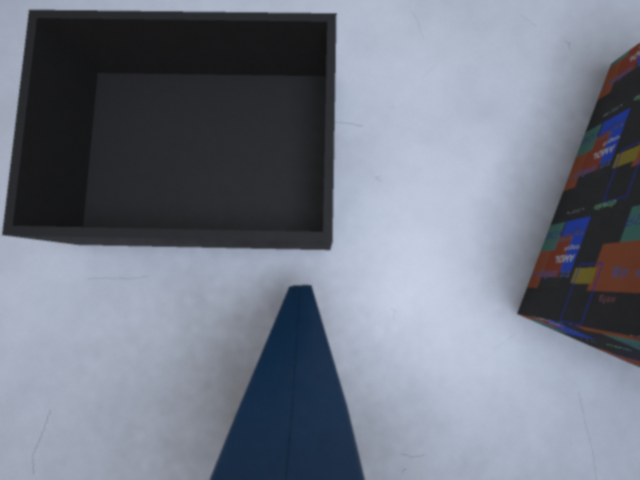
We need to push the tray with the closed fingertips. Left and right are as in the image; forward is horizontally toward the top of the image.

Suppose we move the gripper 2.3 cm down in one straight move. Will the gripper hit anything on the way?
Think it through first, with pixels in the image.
Path of the gripper's tip: (301, 290) to (304, 288)
Height above the table: 3.2 cm to 0.9 cm
Nothing is in the way.
Answer: No
